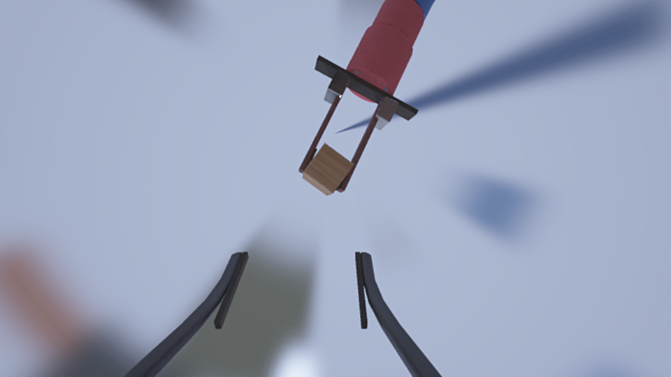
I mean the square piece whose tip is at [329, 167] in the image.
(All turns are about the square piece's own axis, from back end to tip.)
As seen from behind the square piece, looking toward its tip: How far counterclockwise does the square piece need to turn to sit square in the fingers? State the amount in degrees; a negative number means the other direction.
-9

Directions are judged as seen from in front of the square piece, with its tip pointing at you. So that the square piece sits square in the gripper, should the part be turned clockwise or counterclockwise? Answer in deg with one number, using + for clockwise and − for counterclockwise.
-9
